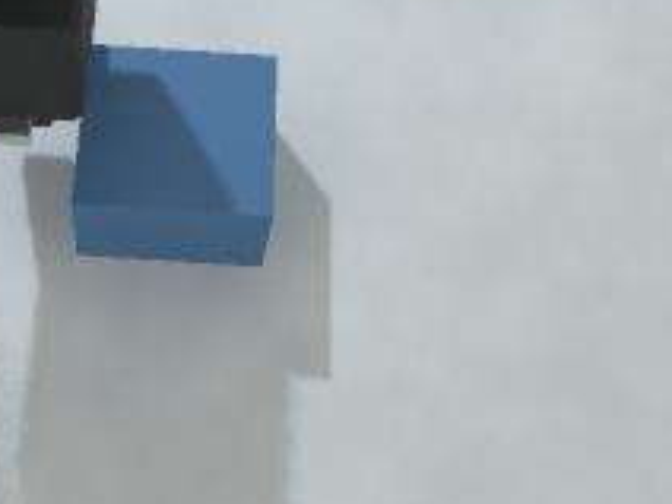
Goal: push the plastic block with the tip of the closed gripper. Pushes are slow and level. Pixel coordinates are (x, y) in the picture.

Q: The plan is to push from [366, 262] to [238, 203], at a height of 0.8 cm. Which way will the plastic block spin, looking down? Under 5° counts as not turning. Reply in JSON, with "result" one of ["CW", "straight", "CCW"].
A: {"result": "straight"}
